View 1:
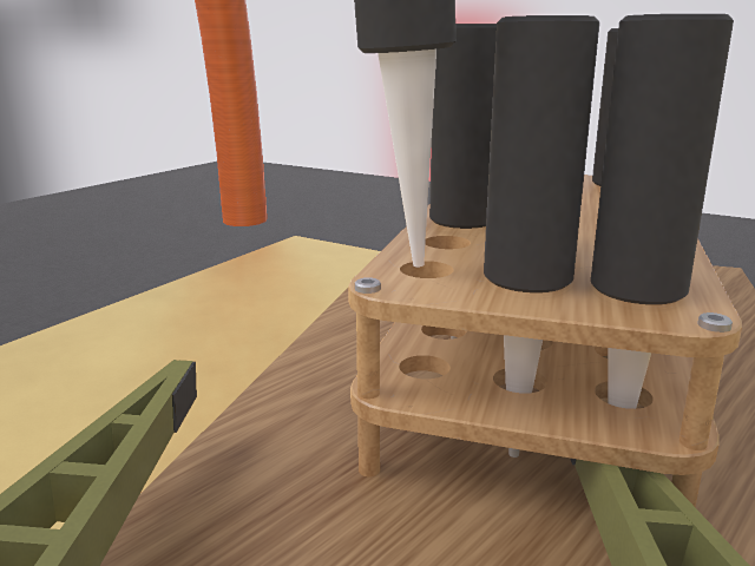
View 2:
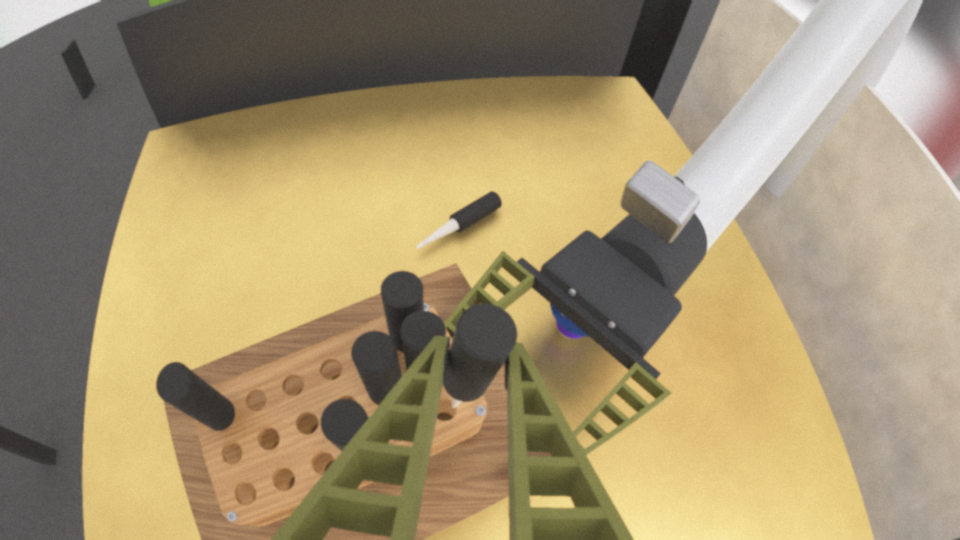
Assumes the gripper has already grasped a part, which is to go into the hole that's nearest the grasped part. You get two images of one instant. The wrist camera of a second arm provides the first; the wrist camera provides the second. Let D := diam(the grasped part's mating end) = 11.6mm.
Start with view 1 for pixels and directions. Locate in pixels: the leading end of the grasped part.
(418, 265)
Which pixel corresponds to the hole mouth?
(426, 269)
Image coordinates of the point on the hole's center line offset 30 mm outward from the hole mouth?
(429, 135)
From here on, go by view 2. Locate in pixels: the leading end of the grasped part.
(453, 405)
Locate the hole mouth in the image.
(444, 409)
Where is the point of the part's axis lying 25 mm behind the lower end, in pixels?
(459, 393)
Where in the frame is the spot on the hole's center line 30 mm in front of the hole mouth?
(445, 392)
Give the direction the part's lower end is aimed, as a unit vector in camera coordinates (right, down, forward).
[-0.16, 0.51, 0.84]
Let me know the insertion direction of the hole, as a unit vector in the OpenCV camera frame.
[-0.09, 0.54, 0.84]
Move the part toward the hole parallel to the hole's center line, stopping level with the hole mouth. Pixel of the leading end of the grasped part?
(453, 407)
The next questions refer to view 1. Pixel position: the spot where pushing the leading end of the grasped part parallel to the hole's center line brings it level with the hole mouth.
(418, 275)
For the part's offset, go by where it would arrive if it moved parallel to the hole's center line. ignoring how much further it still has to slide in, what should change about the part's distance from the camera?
make it farther
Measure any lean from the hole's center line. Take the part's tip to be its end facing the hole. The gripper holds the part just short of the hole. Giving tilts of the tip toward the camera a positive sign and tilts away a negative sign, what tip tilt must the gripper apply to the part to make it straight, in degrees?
+2°
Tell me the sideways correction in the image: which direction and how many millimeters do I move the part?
Right, 1.8 mm
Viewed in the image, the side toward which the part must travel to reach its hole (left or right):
Right
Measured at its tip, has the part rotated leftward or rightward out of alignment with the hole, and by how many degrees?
Rightward, 4°
